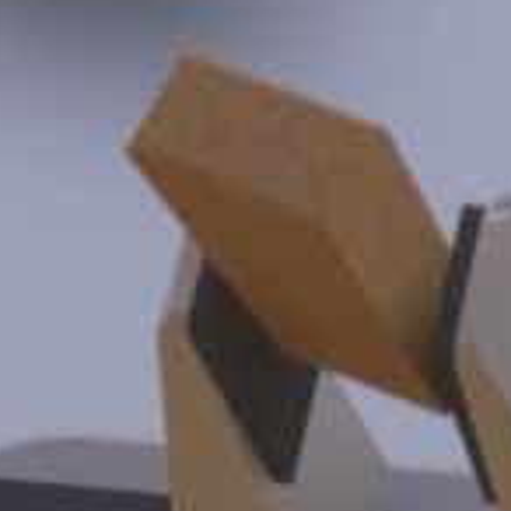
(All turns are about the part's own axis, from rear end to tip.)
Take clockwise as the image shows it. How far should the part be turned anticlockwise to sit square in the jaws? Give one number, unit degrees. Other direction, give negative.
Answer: +16.8
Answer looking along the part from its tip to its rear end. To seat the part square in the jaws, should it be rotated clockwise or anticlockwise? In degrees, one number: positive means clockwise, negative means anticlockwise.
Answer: -16.8
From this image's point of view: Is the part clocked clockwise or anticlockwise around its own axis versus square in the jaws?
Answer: Clockwise
